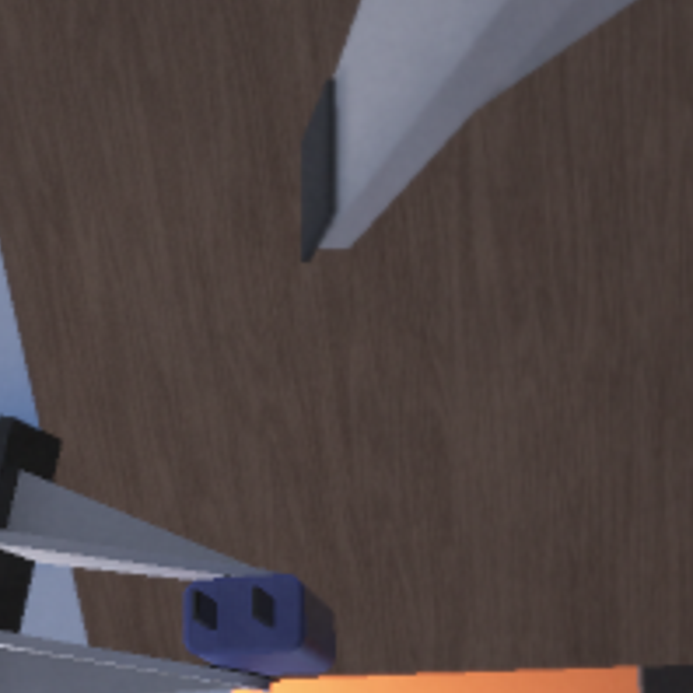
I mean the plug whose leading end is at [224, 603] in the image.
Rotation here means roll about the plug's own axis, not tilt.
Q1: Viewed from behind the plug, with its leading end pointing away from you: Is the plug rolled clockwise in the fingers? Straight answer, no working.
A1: Yes

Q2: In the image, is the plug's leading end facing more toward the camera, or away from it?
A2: Toward

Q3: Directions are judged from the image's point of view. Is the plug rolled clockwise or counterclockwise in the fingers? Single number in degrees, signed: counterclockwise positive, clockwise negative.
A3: 13
